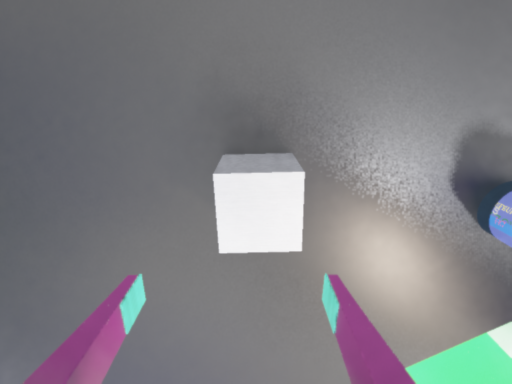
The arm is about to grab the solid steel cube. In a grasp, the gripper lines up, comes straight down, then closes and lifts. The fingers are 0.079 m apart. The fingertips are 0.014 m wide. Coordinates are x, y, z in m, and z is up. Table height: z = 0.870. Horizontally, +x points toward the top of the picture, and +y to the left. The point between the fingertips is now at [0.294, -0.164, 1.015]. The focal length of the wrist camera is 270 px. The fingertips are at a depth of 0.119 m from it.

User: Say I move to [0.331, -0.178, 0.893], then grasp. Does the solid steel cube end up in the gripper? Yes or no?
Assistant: No

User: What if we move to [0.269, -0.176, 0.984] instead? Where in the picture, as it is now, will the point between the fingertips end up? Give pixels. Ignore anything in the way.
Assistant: [258, 286]

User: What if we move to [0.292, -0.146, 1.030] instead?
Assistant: [184, 316]
